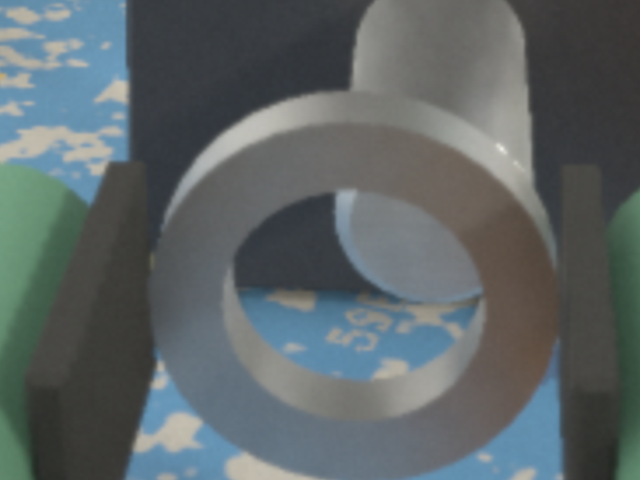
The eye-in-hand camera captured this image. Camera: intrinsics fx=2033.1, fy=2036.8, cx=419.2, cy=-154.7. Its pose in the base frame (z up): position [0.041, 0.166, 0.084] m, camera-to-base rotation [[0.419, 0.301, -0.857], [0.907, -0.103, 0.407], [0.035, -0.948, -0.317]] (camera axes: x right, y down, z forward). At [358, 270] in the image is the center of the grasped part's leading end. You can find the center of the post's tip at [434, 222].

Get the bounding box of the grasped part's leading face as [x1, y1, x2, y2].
[160, 90, 555, 439]
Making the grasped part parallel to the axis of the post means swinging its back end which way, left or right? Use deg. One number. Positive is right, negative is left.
1
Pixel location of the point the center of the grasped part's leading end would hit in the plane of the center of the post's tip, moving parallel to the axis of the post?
[367, 180]
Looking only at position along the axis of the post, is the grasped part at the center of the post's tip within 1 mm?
No
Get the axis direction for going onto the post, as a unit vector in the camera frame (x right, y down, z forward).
[0.02, -0.32, 0.95]
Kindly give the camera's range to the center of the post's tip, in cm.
14.4 cm
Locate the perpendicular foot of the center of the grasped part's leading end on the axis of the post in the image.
[431, 315]
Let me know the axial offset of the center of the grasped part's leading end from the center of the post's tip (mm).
12.0 mm
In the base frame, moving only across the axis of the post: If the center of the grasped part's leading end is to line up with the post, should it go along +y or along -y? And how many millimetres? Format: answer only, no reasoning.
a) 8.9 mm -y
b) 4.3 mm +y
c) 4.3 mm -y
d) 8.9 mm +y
b
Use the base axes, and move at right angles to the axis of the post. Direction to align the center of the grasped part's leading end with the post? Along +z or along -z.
-z
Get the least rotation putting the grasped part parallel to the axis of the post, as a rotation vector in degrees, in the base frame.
[0, 0, 1]
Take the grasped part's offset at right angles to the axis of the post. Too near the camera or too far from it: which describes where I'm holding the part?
Too near the camera.
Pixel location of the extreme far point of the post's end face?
[429, 297]
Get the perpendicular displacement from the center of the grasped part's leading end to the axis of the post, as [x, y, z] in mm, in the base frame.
[2.1, 4.3, -3.0]
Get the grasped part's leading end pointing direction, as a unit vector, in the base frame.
[-0.89, 0.45, 0.00]
